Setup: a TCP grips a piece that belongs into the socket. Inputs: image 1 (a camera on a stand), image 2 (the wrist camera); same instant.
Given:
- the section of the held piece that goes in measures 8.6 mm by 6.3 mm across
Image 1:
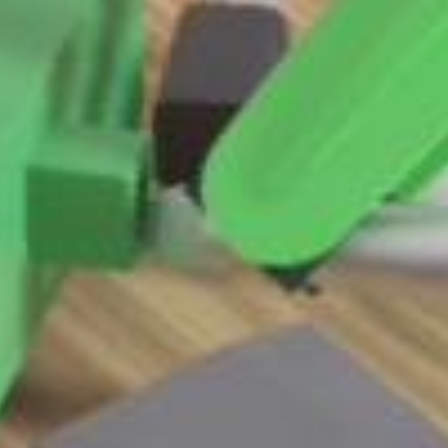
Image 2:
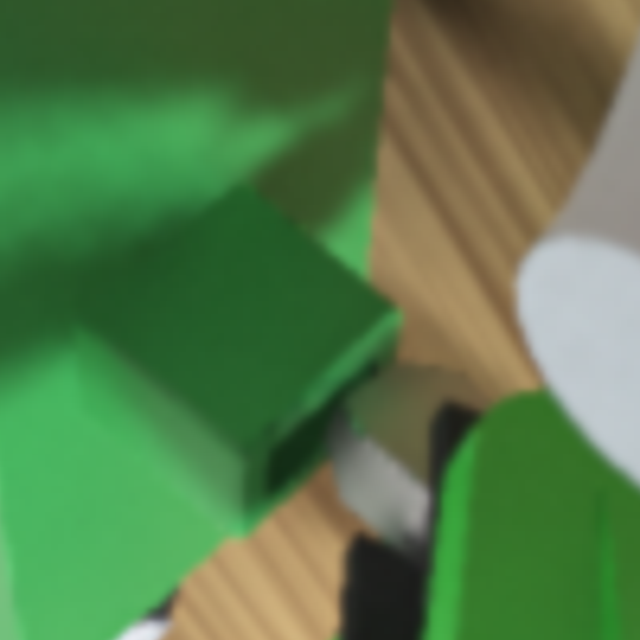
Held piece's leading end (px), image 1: x=149, y=221
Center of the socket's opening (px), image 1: x=142, y=203
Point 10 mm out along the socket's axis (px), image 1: x=223, y=213
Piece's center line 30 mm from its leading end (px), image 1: x=392, y=250
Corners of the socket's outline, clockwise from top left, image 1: x=149, y=158, x=149, y=222, x=135, y=248, x=136, y=184
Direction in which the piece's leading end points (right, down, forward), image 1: [-0.97, -0.10, 0.21]
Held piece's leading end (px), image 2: x=362, y=400
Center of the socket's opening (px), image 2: x=322, y=428
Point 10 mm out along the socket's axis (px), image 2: x=449, y=533
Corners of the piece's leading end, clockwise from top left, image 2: x=339, y=402, x=401, y=357, x=385, y=398, x=323, y=443
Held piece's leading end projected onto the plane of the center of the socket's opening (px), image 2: x=354, y=394
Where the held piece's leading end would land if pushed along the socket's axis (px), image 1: x=143, y=221

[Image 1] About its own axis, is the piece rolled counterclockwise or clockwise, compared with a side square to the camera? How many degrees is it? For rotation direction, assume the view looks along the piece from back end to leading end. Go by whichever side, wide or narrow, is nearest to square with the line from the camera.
Hard to tell from this view: probably between 2 degrees clockwise and 27 degrees counterclockwise. I'd look again from closer, or from another side.

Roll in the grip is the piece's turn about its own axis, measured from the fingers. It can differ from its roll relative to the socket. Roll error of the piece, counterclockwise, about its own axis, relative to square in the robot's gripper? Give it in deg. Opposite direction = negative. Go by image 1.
17

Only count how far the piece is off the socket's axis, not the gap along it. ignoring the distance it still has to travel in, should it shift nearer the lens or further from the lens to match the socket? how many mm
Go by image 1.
nearer the lens, 1.9 mm

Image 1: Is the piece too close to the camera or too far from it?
Too far

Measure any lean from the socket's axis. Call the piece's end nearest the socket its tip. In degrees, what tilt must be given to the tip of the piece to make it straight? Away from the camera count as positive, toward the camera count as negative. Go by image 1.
-2°

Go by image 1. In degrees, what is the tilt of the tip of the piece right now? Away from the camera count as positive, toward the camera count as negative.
+2°

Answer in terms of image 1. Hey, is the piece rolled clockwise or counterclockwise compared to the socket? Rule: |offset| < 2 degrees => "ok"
Clockwise

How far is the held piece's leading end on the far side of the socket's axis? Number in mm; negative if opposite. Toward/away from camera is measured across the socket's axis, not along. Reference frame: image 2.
0.5

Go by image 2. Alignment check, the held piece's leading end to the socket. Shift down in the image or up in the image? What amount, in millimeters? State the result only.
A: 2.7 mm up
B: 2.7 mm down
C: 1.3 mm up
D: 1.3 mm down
B
